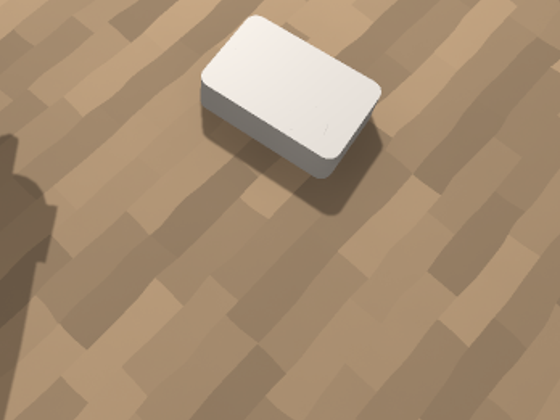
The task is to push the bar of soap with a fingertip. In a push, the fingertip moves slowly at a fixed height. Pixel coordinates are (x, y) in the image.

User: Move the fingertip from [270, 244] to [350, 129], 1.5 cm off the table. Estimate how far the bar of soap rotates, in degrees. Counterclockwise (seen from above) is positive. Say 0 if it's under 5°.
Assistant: 34
